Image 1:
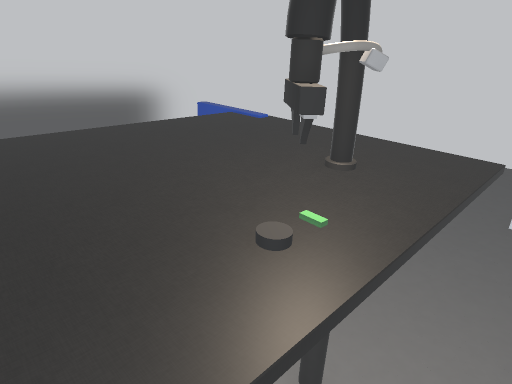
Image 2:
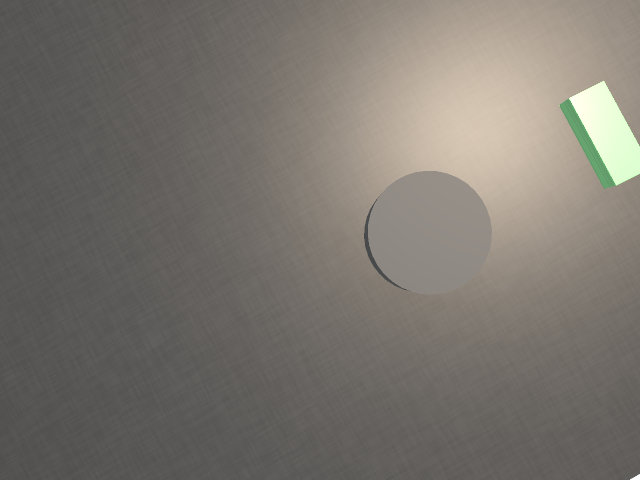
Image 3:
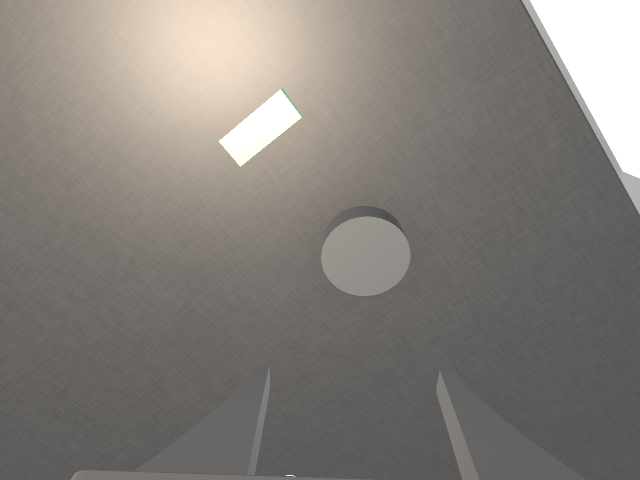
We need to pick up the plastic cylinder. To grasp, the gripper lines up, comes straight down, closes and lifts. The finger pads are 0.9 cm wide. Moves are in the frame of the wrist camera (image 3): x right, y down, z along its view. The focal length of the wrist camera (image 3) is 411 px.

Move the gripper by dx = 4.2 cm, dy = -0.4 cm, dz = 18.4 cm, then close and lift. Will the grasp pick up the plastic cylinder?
No.

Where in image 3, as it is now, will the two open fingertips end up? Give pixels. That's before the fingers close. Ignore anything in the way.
(351, 293) and (424, 295)

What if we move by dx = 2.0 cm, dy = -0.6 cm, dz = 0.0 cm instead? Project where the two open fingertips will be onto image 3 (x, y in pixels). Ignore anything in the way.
(327, 357) and (495, 362)

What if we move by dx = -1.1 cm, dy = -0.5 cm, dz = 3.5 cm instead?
(254, 337) and (388, 341)
